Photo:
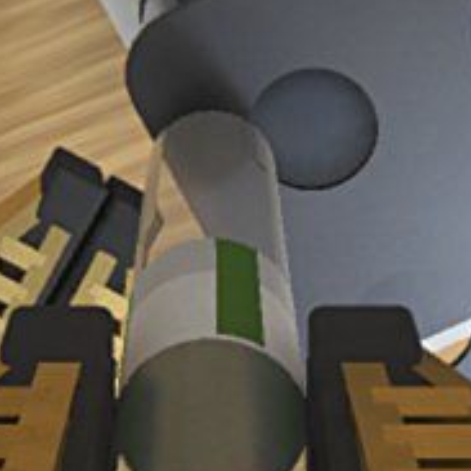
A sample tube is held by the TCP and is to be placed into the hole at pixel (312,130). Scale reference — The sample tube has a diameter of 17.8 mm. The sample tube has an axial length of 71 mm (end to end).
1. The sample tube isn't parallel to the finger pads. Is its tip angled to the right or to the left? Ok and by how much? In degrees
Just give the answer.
0°
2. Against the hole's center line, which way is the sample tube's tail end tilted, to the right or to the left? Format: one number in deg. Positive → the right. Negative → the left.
0
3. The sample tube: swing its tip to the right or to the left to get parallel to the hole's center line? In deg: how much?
0°
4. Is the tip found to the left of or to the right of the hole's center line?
left
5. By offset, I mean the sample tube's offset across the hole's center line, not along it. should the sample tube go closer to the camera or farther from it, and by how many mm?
closer to the camera, 2 mm
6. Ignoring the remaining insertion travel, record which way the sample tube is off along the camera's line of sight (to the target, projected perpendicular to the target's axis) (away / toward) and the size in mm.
Away, 2 mm
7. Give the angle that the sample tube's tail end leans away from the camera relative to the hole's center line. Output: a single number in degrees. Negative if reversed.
1
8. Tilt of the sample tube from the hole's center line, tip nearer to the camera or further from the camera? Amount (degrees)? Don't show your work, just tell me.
1° nearer
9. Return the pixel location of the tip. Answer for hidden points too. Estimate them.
(211, 167)
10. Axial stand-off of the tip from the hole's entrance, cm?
0.4 cm
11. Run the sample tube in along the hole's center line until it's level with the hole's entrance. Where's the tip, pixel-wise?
(210, 154)
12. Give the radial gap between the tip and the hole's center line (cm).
1.5
